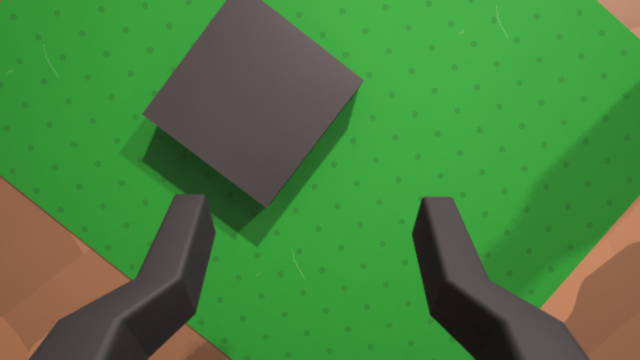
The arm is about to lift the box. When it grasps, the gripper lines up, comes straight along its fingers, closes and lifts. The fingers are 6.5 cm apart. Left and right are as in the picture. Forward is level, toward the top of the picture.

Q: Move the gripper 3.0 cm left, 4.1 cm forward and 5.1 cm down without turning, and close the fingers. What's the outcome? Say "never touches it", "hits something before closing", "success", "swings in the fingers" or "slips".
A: never touches it

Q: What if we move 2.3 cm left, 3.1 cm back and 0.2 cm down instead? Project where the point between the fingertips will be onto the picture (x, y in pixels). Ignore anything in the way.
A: (244, 311)

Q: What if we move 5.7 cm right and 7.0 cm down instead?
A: (428, 195)

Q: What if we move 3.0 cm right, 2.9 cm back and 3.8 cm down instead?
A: (386, 272)

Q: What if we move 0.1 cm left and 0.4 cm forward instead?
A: (309, 205)
